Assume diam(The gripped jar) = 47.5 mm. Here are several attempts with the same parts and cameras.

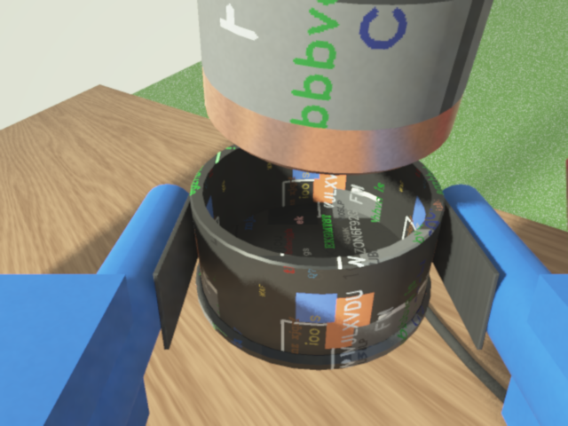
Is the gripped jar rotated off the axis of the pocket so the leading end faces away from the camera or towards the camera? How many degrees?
away, 6°
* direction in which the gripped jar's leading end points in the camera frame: [-0.04, 0.75, 0.66]

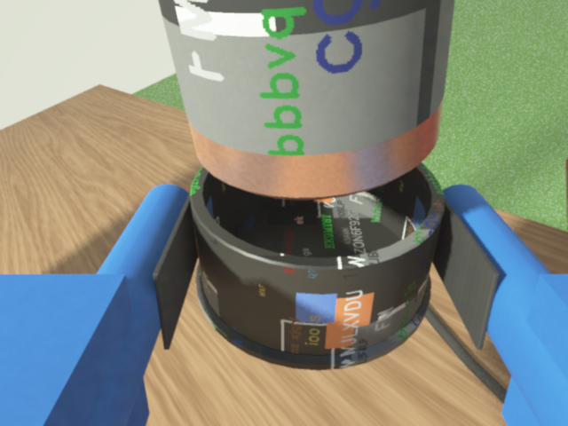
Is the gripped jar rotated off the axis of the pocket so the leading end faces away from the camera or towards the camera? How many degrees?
away, 3°
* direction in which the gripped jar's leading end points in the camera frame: [0.10, 0.78, 0.61]

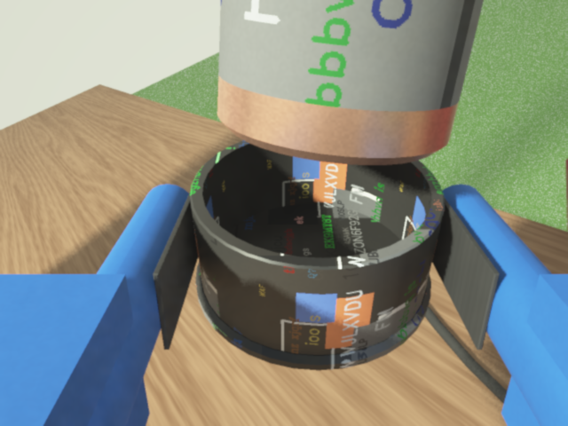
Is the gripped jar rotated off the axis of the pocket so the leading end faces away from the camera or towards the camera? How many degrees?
towards, 11°
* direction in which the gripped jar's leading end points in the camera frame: [-0.09, 0.90, 0.42]

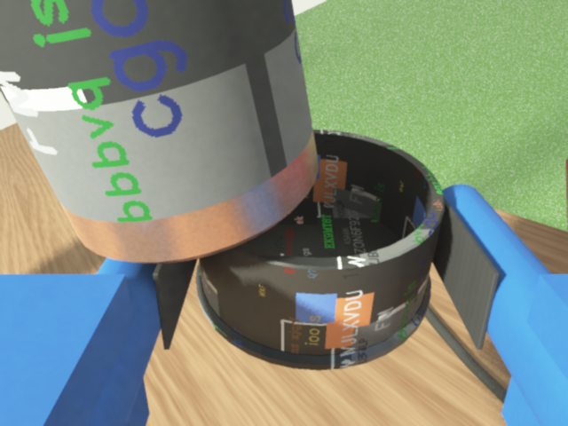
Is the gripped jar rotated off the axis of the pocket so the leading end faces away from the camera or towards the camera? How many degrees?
towards, 2°
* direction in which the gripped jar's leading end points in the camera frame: [0.18, 0.82, 0.54]

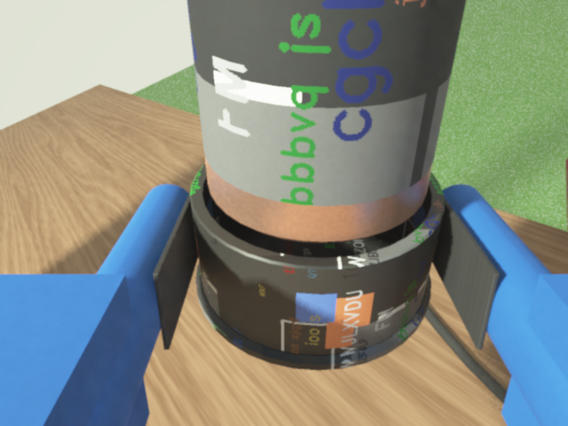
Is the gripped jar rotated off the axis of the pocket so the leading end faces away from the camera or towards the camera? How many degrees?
0°
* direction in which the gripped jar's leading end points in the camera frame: [0.00, 0.82, 0.58]
